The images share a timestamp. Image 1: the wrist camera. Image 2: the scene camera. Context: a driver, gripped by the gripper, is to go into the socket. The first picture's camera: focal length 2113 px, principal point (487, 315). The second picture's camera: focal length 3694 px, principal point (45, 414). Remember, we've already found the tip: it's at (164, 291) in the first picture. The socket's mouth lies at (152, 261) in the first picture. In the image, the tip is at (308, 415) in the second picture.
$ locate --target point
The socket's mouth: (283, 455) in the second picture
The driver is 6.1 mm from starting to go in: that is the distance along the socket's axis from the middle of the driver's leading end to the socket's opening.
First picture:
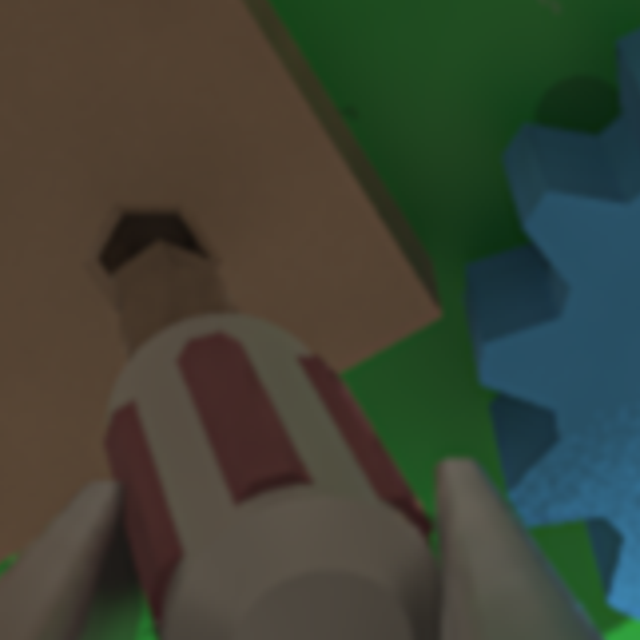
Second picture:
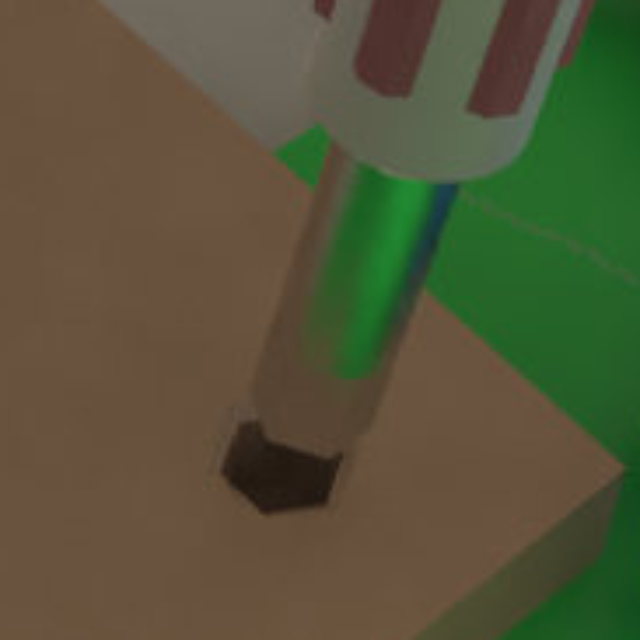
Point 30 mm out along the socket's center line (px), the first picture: (130, 406)
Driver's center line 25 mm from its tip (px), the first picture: (203, 381)
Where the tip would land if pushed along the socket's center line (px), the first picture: (167, 265)

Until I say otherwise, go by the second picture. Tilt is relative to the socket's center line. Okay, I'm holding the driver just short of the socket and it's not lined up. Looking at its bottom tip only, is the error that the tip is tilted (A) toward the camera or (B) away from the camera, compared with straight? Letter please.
A

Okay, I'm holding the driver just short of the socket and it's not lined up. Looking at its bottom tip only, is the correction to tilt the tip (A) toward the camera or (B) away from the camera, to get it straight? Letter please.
B
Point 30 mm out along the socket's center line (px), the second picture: (316, 231)

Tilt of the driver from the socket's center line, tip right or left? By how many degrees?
7 degrees left

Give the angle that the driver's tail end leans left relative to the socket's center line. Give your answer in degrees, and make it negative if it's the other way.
-7
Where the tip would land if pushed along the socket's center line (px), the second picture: (301, 457)
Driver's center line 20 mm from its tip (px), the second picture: (369, 238)
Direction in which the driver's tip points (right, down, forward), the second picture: [-0.17, 0.64, 0.75]
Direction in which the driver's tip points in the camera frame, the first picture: [-0.26, -0.28, 0.92]

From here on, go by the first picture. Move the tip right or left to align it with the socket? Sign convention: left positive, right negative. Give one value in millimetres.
1.4

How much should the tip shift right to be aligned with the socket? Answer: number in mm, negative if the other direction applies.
-1.4
